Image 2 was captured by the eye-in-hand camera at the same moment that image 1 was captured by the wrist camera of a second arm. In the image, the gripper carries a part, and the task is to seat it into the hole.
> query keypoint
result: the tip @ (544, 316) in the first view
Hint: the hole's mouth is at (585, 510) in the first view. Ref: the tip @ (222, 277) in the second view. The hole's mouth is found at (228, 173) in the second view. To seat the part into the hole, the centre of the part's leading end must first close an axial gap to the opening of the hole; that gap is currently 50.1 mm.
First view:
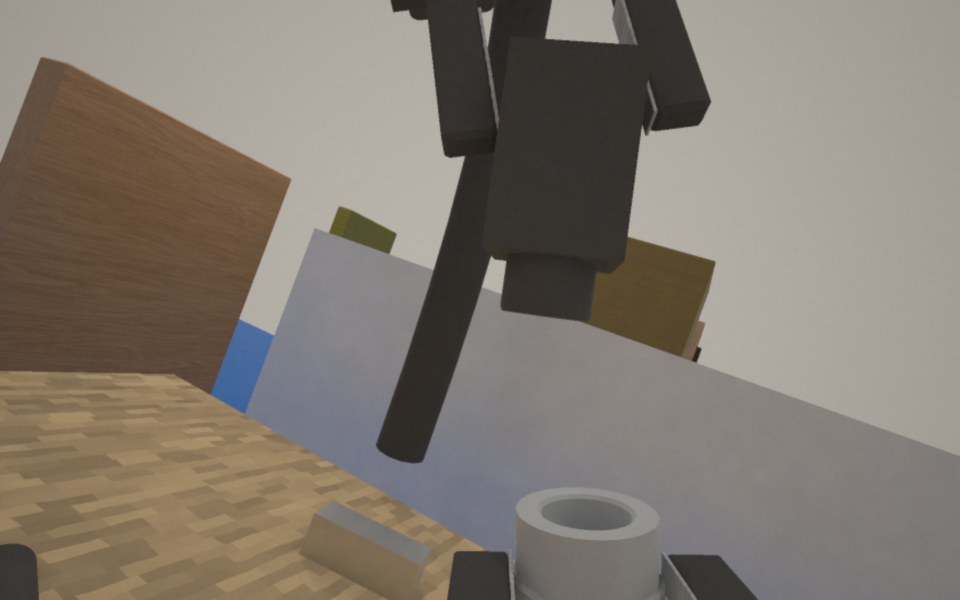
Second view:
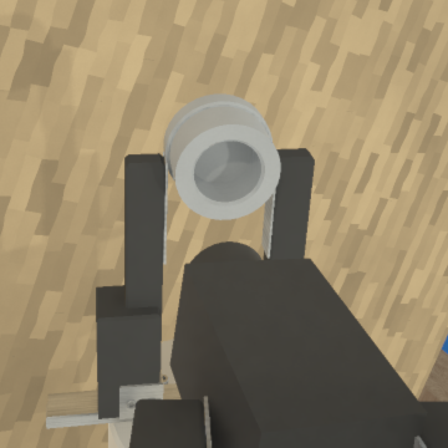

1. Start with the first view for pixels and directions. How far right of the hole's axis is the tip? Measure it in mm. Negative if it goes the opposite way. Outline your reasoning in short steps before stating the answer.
Tip at (544, 316), hole at (585, 510)
Gap along the axis ≈ 50.1 mm
Pushed straight in, it lands at (542, 515)
Its miss has a component of 42.9 px left
Scale that way ≈ 3.97 px/mm
Offset = 42.9 / 3.97 = 10.8 mm
Final answer: -10.8
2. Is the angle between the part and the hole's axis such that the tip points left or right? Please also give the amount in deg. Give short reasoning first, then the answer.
Tip at (544, 316)
50 mm back along its center line: (570, 122)
If it were straight, that would be at (545, 119)
The difference has a component of 24.6 px right
At about 3.96 px/mm, that's 24.6 / 3.96 = 6.2 mm
Its rear end leans asin(6.2 / 50) = 7° that way, so its tip points left
Final answer: 7° left
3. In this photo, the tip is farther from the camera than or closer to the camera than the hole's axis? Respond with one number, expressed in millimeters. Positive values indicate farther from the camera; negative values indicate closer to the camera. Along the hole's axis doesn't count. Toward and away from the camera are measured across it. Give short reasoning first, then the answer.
The first view: tip at (544, 316), hole at (585, 510)
The second view: tip at (222, 277), hole at (228, 173)
Let g be the gap along the axis, d the offset away from the first view's camera, and s the offset to the right in the first view
s ≈ -10.8 mm
In the first view it looks 45.3 mm out along the axis: 0.94 g + 0.34 d + 0.01 s = 45.3
In the second view it looks 24.7 mm out along the axis: 0.51 g - 0.74 d + 0.43 s = 24.7
Solving: g = 50.1 mm, d = -5.1 mm
Final answer: -5.1
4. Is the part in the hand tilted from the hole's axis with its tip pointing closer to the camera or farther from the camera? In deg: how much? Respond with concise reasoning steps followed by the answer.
If it were straight, the part would be seen about 89° from end-on
It's seen about 91° from end-on
Its rear end leans 91 - 89 = 2° farther from the camera, so its tip points closer to the camera
Final answer: 2° closer
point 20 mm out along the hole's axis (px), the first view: (586, 432)
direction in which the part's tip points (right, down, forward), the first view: [-0.14, 0.99, -0.03]
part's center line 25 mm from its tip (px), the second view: (255, 340)
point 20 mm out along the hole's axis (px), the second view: (241, 204)
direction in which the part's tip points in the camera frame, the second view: [-0.26, -0.32, 0.91]
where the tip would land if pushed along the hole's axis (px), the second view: (194, 184)
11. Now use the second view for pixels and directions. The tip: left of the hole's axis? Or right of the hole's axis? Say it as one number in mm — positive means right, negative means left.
-11.9
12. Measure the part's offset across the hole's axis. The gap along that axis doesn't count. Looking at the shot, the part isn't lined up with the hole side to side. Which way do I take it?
Right
